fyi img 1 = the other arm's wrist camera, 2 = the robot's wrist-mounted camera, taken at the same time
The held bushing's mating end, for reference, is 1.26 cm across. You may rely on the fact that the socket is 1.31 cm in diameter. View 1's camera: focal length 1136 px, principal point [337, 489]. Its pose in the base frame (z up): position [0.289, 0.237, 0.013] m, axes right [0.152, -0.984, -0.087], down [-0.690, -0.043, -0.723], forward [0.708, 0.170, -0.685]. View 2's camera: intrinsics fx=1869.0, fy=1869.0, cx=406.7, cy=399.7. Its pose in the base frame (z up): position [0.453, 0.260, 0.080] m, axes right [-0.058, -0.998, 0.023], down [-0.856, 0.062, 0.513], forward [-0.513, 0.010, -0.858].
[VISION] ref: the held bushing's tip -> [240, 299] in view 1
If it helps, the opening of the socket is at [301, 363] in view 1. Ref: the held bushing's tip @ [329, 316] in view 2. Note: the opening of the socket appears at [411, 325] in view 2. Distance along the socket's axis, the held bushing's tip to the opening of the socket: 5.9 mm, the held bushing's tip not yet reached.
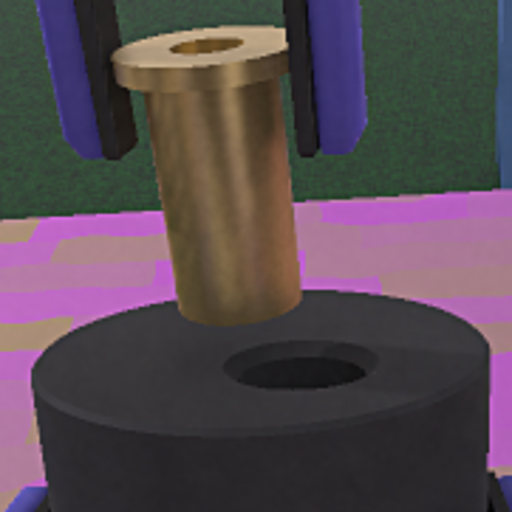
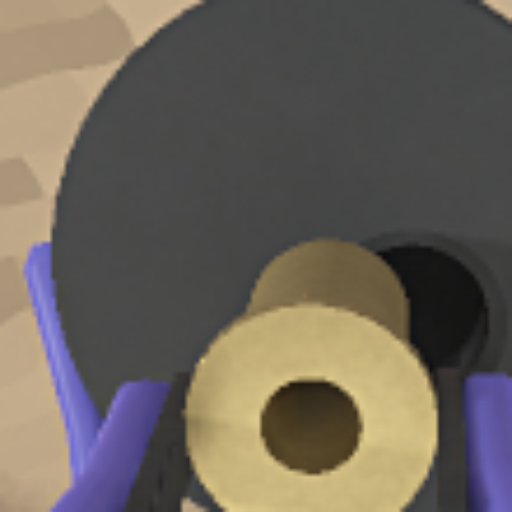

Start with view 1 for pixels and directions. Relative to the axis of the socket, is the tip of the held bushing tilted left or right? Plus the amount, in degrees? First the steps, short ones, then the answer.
Tip at [240, 299]
20 mm back along its center line: [213, 99]
If it were straight, that would be at [225, 93]
The difference has a component of 11.7 px left
At about 10.75 px/mm, that's 11.7 / 10.75 = 1.1 mm
Its back end leans asin(1.1 / 20) = 3° that way, so its tip points right
=> Right, 3 deg
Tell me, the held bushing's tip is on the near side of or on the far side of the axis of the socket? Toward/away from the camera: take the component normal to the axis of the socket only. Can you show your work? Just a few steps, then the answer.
Tip at [240, 299], socket at [301, 363]
Gap along the axis ≈ 5.9 mm
Pushed straight in, it lands at [244, 355]
Its miss has a component of 11.0 px to the far side
Scale that way ≈ 3.03 px/mm
Offset = 11.0 / 3.03 = 3.6 mm
=> Far side
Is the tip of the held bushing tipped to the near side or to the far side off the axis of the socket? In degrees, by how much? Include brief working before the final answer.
If it were straight, the held bushing would be seen about 75° from end-on
It's seen about 68° from end-on
Its back end leans 75 - 68 = 7° to the near side, so its tip points to the far side
=> Far side, 7 deg
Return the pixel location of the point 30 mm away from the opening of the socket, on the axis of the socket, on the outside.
[286, 47]
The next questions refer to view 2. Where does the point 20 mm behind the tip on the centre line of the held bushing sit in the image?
[315, 402]
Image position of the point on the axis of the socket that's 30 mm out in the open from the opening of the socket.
[413, 400]
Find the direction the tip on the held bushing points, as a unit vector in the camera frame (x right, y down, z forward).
[0.01, -0.34, 0.94]
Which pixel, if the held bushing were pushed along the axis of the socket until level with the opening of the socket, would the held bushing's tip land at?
[331, 304]
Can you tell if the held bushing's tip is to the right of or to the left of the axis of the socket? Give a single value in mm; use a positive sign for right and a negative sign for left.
-6.6
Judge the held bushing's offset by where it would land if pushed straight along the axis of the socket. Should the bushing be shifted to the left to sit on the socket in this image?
No
